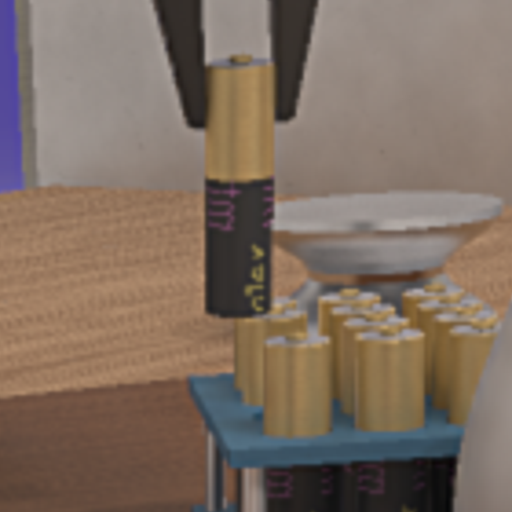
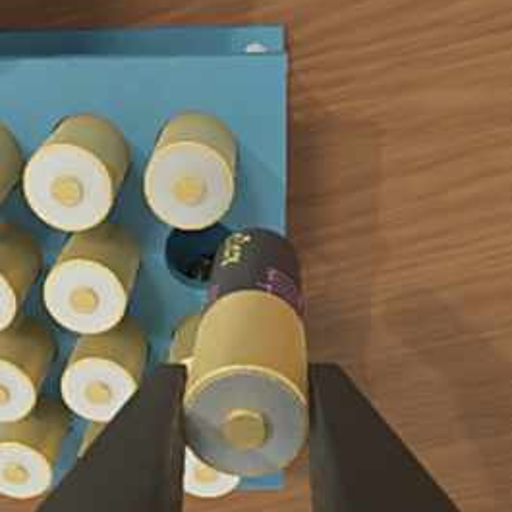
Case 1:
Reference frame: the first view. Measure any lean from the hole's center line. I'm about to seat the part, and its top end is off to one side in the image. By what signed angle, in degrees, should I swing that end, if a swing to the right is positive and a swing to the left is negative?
-2°

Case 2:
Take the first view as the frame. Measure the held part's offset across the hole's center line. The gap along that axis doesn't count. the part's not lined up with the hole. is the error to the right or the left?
to the left

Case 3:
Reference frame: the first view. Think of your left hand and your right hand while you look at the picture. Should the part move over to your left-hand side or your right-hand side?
It should move over to the right-hand side.

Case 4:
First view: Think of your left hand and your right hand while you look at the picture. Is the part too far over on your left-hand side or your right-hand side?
It's too far over on the left-hand side.

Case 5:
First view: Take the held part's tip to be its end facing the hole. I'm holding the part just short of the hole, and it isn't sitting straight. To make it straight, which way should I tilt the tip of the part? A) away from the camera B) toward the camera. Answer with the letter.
B

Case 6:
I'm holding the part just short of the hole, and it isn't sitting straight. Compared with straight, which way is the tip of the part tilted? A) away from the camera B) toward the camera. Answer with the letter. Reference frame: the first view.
A

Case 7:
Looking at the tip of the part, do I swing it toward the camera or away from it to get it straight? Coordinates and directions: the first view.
Toward

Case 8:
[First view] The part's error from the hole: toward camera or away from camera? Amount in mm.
Toward camera, 9 mm.

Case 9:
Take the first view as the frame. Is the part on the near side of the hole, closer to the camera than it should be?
Yes

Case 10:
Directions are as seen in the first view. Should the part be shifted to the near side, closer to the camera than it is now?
No
